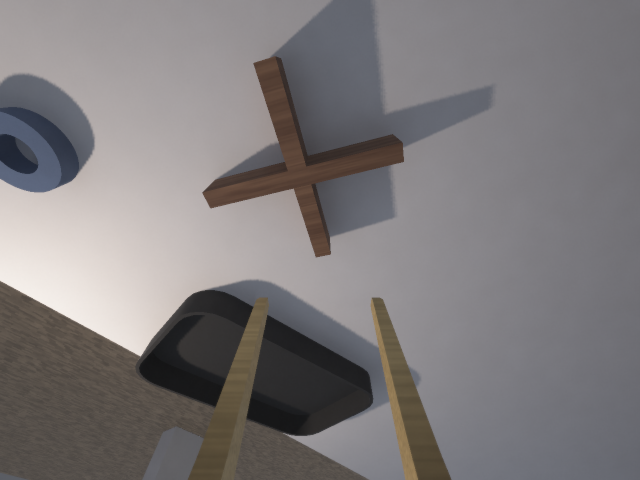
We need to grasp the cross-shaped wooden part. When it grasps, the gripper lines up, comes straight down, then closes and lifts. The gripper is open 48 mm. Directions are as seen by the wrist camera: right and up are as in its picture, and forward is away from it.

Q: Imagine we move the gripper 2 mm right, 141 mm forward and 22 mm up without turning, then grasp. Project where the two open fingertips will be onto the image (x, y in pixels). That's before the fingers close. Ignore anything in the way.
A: (297, 247) and (345, 247)

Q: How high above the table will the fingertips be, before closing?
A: 17 mm

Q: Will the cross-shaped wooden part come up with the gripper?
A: Yes

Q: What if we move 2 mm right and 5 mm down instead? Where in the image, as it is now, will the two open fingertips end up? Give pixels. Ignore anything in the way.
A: (272, 312) and (374, 312)

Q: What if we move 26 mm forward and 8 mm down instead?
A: (277, 305) and (362, 305)

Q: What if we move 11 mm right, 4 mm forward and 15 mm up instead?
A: (292, 268) and (392, 268)

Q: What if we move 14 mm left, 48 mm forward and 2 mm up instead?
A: (262, 281) and (335, 281)
